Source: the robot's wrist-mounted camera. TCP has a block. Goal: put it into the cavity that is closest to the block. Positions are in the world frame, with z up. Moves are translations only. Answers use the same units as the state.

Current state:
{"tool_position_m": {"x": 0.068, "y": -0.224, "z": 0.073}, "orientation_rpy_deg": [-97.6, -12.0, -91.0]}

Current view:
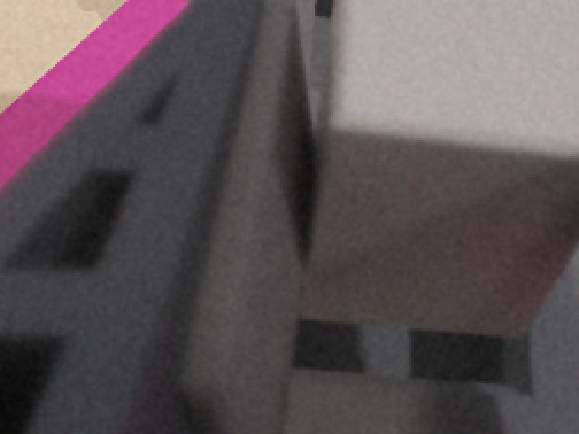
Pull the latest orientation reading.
[-97.6, -12.0, -91.0]
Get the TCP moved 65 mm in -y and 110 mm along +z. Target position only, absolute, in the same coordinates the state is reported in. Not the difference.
{"x": 0.068, "y": -0.289, "z": 0.183}
